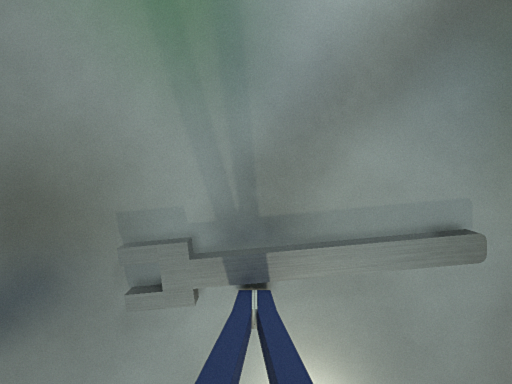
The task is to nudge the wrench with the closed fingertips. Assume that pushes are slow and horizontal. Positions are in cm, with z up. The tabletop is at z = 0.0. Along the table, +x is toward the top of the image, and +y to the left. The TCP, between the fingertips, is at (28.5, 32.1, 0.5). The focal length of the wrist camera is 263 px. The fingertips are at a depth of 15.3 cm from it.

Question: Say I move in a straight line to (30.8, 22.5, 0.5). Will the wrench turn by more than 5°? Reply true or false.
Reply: false
